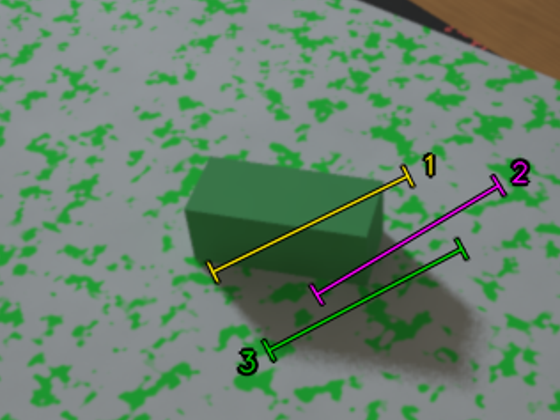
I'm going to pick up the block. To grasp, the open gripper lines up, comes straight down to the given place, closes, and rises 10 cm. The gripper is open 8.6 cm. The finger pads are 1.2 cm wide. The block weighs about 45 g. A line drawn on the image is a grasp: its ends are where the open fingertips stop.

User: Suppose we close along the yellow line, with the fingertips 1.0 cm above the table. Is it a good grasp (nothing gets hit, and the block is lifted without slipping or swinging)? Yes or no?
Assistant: Yes
